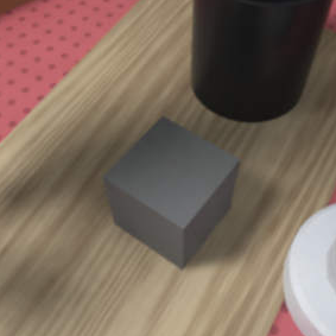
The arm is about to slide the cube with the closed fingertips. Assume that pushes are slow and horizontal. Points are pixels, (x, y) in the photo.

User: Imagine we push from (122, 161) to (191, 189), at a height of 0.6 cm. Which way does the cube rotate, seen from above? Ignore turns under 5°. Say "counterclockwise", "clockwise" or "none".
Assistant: clockwise
